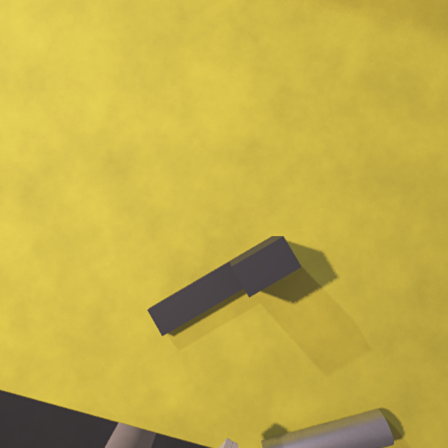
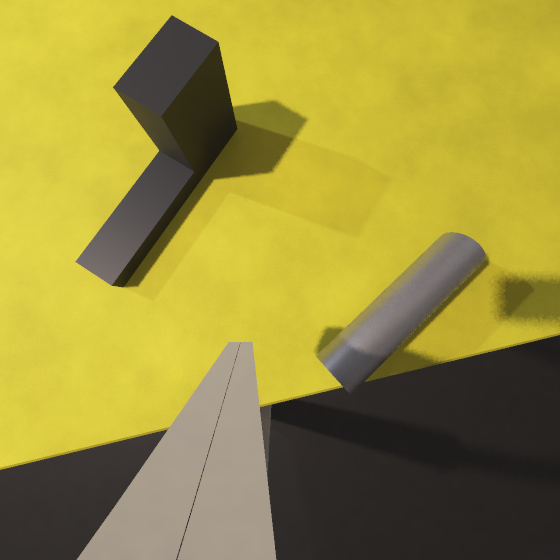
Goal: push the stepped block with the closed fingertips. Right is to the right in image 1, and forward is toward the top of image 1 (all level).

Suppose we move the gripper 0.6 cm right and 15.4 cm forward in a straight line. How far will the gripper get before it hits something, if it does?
About 12.2 cm
